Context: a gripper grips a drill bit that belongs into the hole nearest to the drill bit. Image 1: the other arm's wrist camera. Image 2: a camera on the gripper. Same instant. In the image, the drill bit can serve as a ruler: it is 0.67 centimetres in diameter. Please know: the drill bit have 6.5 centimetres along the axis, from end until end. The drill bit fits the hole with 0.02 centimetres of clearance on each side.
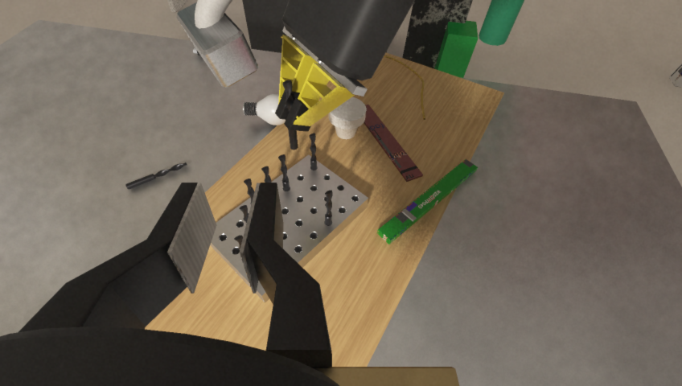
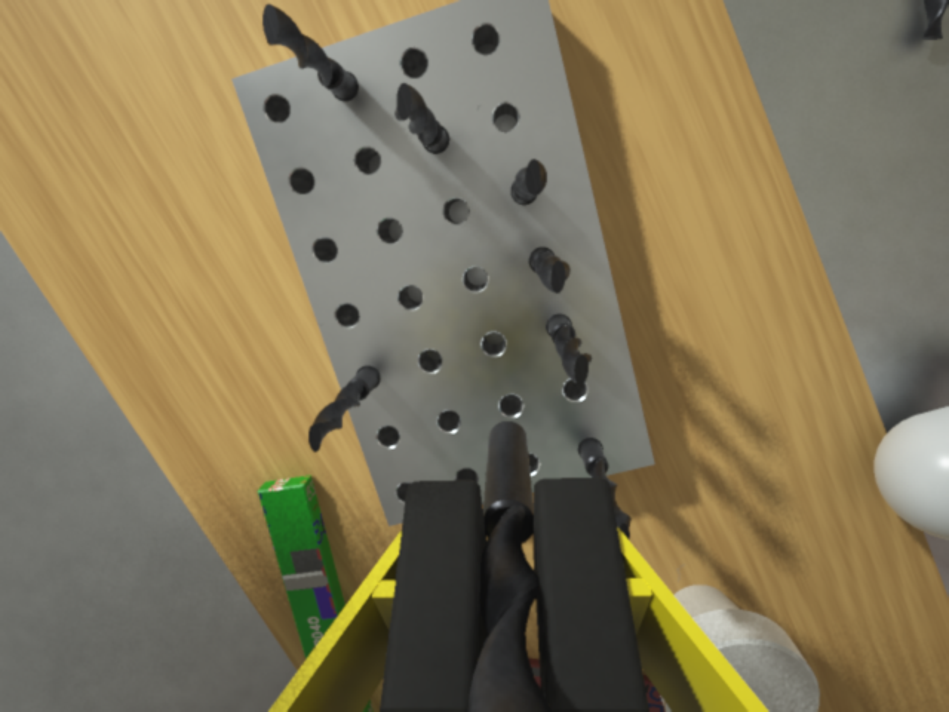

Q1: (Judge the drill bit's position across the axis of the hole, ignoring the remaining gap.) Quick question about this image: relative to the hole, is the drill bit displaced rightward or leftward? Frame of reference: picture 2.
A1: It's displaced rightward.
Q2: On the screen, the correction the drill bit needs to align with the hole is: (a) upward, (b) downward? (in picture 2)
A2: (a) upward
